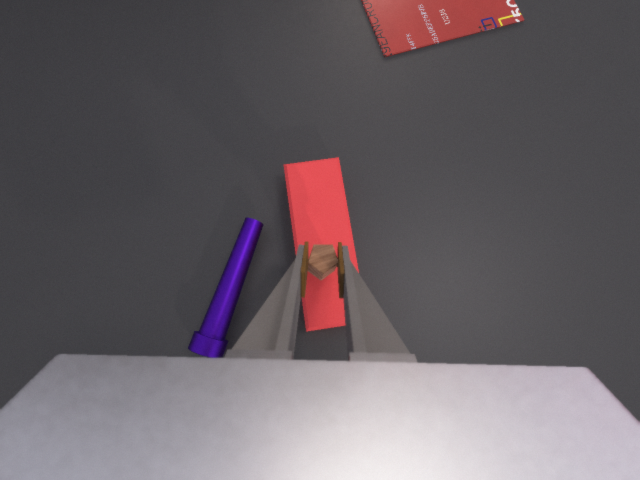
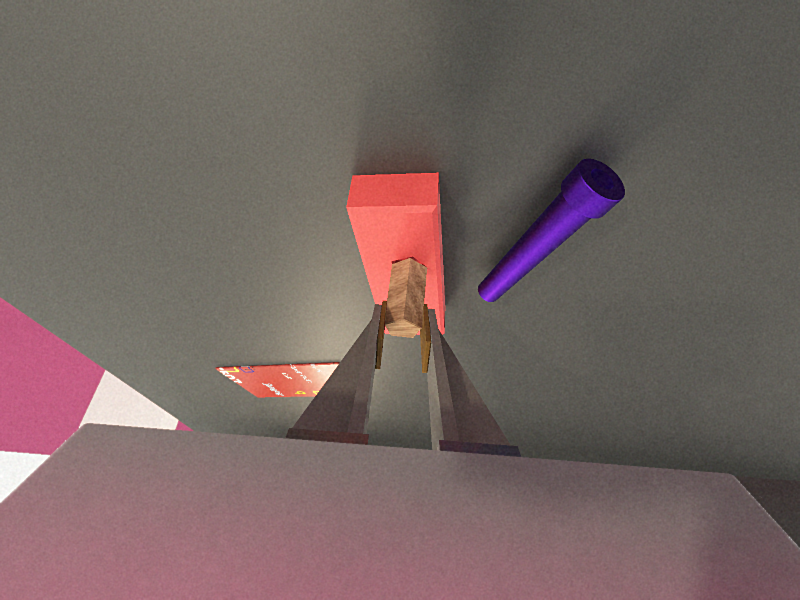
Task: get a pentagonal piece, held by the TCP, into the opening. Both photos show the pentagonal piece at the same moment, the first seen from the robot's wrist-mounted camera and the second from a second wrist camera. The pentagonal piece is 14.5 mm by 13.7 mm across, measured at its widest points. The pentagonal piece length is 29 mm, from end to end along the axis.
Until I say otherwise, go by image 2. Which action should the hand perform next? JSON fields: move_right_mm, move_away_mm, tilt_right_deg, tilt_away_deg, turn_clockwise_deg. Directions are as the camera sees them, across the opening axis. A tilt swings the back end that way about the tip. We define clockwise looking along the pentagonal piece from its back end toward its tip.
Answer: {"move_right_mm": -0.4, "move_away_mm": 2.4, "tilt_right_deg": 1, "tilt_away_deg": 1, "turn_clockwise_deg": 10}
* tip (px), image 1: (320, 266)
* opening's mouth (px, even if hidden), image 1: (321, 262)
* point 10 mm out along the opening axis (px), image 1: (321, 259)
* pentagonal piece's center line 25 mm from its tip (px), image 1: (322, 258)
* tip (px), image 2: (409, 268)
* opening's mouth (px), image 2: (408, 268)
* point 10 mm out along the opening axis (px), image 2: (406, 287)
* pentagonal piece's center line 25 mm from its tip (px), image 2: (403, 321)
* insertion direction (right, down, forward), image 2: [0.08, -0.84, 0.53]
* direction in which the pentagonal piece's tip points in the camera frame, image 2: [0.10, -0.84, 0.54]
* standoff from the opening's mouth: 2.0 mm
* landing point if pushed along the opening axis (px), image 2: (409, 264)
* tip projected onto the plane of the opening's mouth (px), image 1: (320, 267)
